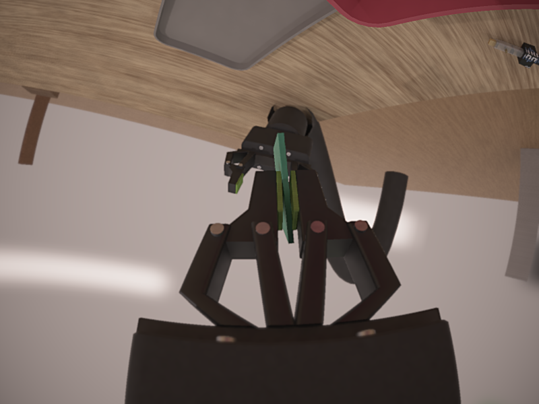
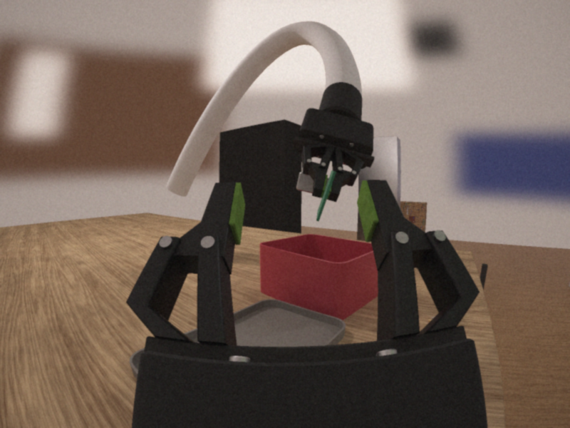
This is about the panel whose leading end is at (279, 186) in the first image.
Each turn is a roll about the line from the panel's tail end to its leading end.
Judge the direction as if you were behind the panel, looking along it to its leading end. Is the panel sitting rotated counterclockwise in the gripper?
yes
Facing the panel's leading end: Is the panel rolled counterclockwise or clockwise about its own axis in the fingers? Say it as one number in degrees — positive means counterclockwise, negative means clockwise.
-5
